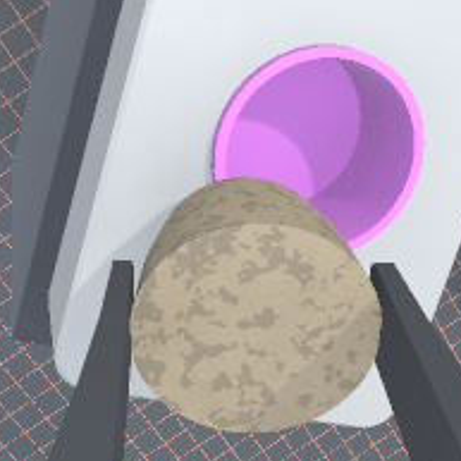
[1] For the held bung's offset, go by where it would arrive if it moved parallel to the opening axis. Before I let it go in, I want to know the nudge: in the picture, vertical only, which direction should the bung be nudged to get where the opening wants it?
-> Up

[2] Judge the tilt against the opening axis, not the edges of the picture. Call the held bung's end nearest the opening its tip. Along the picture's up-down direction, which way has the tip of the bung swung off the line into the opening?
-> Upward

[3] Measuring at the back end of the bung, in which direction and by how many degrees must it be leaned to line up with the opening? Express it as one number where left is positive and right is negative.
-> -11°

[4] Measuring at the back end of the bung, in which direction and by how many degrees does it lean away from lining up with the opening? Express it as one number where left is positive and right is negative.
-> +11°

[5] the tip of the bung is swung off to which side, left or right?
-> right

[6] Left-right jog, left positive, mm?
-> -14.9 mm

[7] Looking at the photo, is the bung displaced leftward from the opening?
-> Yes
